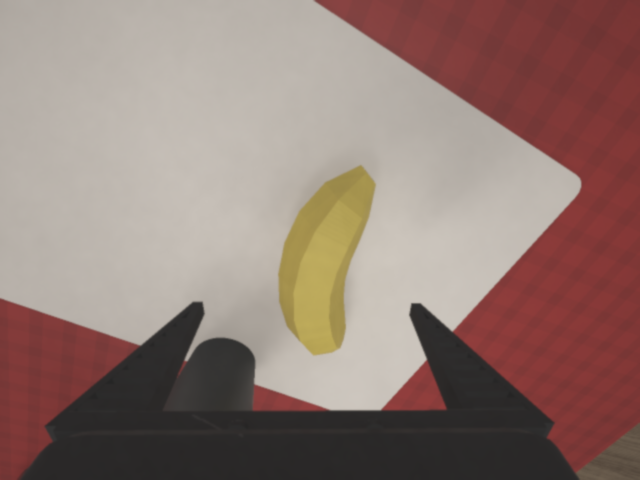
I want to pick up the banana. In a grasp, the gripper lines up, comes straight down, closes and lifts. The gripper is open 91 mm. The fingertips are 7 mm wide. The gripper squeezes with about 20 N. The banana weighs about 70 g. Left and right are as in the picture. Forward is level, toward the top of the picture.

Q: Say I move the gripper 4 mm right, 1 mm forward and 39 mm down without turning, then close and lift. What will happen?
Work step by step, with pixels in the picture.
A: Open fingertips: (231, 261) and (397, 262)
Their height above the table: 7 mm
Way in: clear.
The fingers overlap it by 24 mm from their tips.
Width at the pads: 37 mm
Once gripped, the pads press on it about 5° from head-on.
Weight: about 70 g
Center of mass: (320, 276), 9 mm horizontally from the middle of where it's gripped
The pads can hold that.
Answer: It's held firmly, and lifts cleanly.

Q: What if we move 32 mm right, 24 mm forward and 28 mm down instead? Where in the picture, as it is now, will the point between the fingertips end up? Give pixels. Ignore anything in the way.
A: (373, 231)

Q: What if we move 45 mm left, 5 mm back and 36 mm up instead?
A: (176, 388)
